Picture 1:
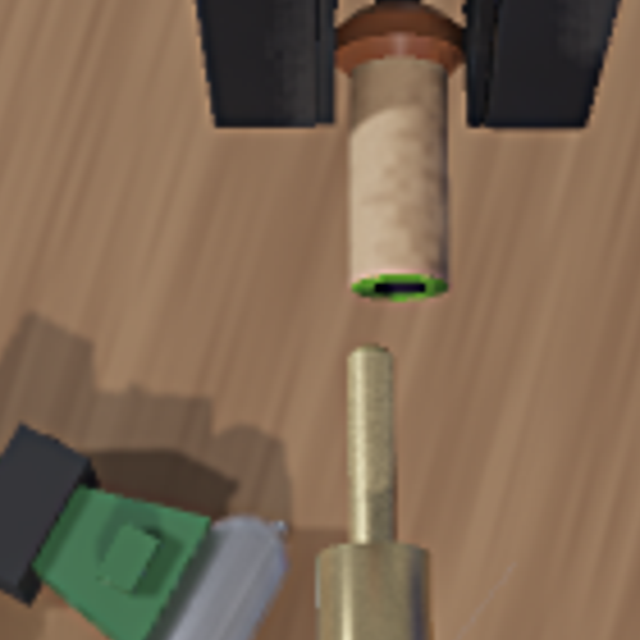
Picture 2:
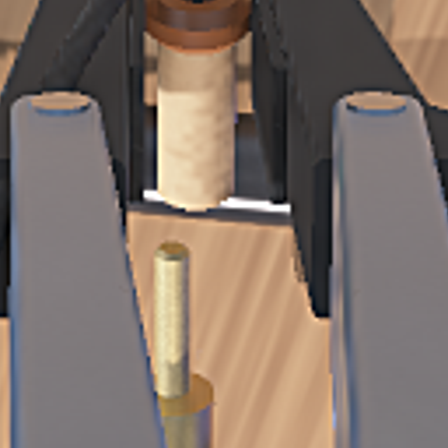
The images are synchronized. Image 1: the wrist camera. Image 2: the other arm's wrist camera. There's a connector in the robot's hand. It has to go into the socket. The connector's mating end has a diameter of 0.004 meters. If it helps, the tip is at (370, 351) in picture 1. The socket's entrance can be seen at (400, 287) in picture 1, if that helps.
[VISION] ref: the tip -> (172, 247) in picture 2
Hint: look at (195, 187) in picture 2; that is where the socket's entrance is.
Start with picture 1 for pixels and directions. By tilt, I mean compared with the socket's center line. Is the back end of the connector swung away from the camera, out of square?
No
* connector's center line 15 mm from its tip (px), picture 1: (373, 522)
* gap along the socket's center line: 6.2 mm
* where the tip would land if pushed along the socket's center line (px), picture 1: (370, 279)
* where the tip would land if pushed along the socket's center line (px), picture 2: (172, 199)
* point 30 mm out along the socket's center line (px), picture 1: (402, 636)
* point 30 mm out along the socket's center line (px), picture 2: (192, 408)
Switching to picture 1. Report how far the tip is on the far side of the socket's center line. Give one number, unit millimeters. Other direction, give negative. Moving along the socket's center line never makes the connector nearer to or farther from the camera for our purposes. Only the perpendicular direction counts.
-2.4
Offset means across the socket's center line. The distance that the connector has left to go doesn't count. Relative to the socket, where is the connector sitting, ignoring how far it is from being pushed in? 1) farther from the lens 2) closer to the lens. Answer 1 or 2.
2
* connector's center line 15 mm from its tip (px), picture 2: (172, 368)
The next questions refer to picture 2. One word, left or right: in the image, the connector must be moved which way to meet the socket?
right
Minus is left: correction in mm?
2.5 mm
